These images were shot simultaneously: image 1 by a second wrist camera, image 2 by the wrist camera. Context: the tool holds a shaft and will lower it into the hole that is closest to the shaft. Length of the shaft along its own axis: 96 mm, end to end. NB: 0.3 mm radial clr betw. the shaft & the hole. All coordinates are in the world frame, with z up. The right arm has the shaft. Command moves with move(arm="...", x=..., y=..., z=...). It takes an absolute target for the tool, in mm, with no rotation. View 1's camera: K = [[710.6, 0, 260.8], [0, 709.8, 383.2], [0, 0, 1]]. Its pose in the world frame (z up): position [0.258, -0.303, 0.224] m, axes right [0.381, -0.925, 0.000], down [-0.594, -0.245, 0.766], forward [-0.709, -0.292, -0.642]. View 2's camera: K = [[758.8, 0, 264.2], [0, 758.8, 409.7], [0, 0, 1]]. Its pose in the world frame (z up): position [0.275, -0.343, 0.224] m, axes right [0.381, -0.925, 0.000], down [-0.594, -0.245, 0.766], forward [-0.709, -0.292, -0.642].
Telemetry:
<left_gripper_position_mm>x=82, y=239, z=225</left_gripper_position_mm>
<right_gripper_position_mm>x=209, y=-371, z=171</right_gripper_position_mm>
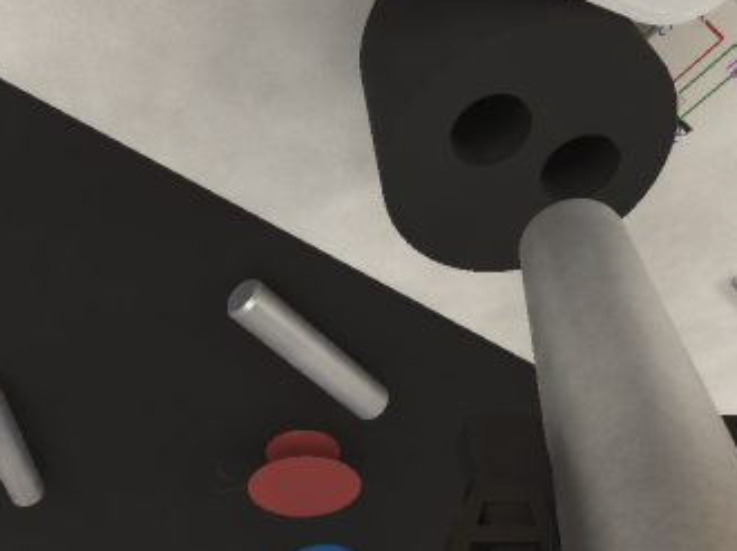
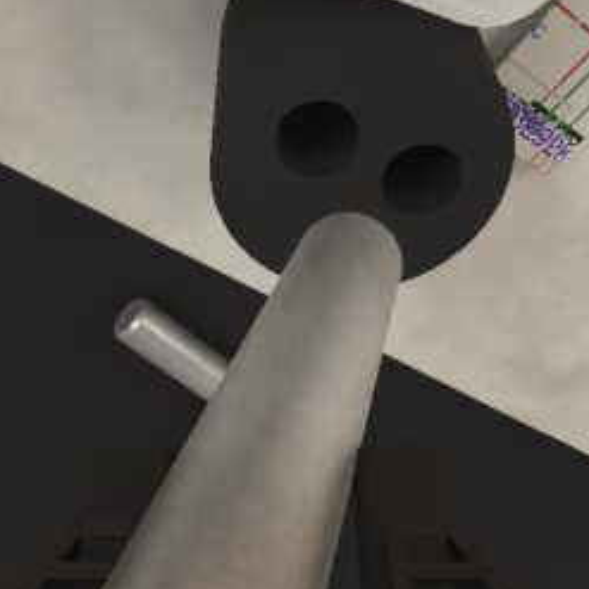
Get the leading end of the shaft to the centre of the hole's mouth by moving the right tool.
move(arm="right", x=202, y=-370, z=120)

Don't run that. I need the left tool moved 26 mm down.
move(arm="left", x=82, y=239, z=199)
